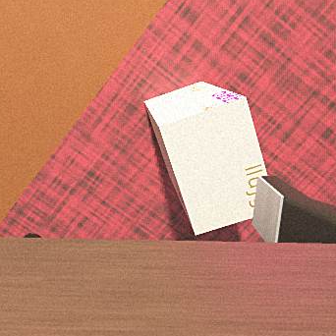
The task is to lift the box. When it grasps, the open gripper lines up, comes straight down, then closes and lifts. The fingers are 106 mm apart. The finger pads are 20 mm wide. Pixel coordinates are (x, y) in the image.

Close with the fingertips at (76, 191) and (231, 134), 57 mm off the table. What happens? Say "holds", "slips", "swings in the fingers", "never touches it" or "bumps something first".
bumps something first
